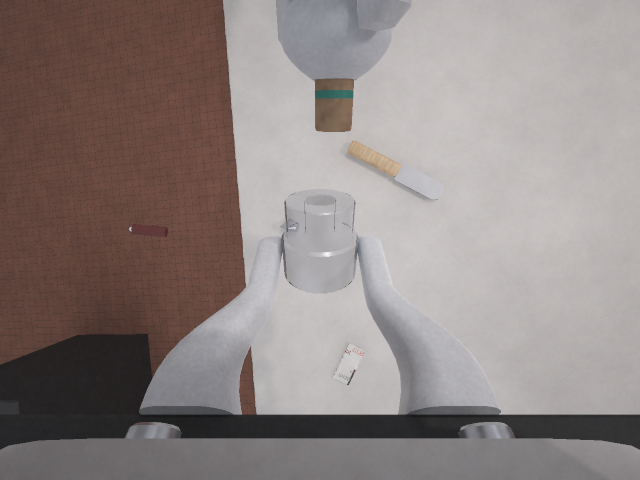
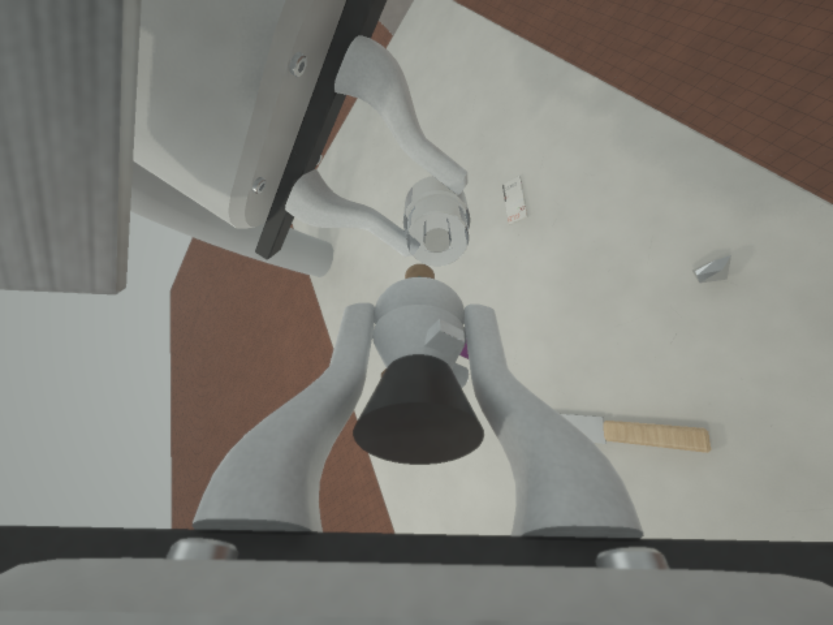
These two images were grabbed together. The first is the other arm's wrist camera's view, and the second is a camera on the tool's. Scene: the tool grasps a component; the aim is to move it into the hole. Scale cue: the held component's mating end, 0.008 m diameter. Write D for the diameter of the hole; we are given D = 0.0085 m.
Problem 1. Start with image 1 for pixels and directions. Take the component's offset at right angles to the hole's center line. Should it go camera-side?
No.

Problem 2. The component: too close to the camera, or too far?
Too close

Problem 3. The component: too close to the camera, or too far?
Too close

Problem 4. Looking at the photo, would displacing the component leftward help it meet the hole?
Yes

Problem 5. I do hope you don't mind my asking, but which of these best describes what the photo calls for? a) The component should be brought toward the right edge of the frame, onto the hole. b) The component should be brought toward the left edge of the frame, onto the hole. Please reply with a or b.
b
